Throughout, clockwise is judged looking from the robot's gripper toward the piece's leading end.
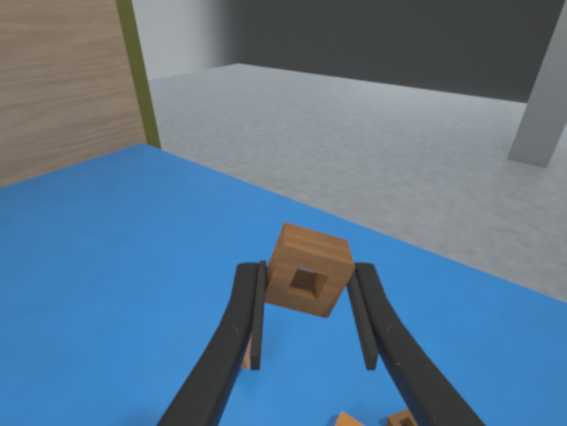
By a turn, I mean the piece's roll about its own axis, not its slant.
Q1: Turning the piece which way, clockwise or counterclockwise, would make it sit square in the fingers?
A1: Counterclockwise

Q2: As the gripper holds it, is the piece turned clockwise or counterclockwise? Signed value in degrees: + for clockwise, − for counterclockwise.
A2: 19
